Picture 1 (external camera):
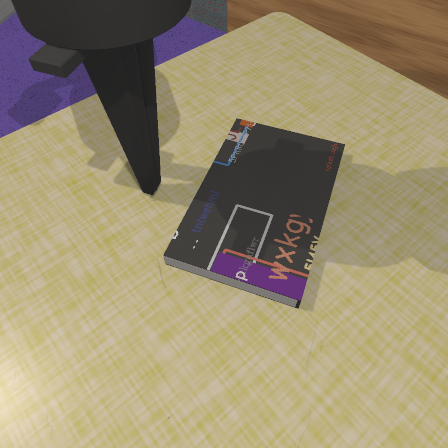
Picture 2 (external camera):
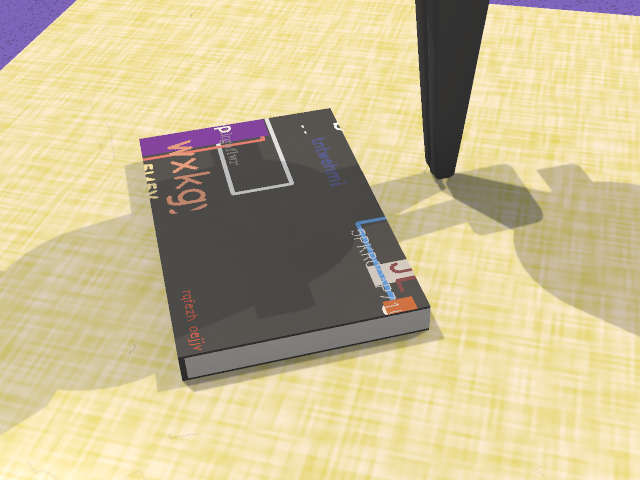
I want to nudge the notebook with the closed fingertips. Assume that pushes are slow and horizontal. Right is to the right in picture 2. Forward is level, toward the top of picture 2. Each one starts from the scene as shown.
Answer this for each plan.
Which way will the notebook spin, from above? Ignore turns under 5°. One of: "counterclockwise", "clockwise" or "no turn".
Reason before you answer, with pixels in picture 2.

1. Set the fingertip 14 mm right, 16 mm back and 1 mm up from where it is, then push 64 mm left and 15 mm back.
Center of mass: (267, 223)
Path: (477, 190) to (323, 216)
The line of the push goes through the center of mass.
That leaves almost no lever to turn it.
Answer: no turn

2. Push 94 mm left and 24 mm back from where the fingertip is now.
Center of mass: (267, 223)
Path: (439, 171) to (218, 210)
Looking along the push, its line passes 17 mm right of the center of mass.
Pushing on the right turns it counterclockwise.
Answer: counterclockwise

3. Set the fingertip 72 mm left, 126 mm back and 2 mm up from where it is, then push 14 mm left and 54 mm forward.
Center of mass: (267, 223)
Path: (255, 397) to (226, 285)
Looking along the push, its line passes 22 mm left of the center of mass.
Pushing on the left turns it clockwise.
Answer: clockwise

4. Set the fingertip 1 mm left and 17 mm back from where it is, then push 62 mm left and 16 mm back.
Center of mass: (267, 223)
Path: (441, 194) to (292, 221)
The line of the push goes through the center of mass.
That leaves almost no lever to turn it.
Answer: no turn

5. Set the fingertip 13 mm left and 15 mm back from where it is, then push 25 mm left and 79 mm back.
Center of mass: (267, 223)
Path: (411, 191) to (357, 328)
Looking along the push, its line passes 50 mm left of the center of mass.
Pushing on the left turns it clockwise.
Answer: clockwise

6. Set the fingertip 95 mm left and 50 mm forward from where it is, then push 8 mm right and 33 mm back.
Center of mass: (267, 223)
Path: (228, 114) to (241, 153)
Looking along the push, its line passes 1 mm right of the center of mass.
That leaves almost no lever to turn it.
Answer: no turn

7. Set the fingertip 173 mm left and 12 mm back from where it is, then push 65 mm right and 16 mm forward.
Center of mass: (267, 223)
Path: (33, 199) to (190, 172)
Looking along the push, its line passes 47 mm left of the center of mass.
Pushing on the left turns it clockwise.
Answer: clockwise

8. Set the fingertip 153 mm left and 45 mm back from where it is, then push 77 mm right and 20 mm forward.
Center of mass: (267, 223)
Path: (63, 247) to (260, 211)
Looking along the push, its line passes 11 mm left of the center of mass.
Pushing on the left turns it clockwise.
Answer: clockwise
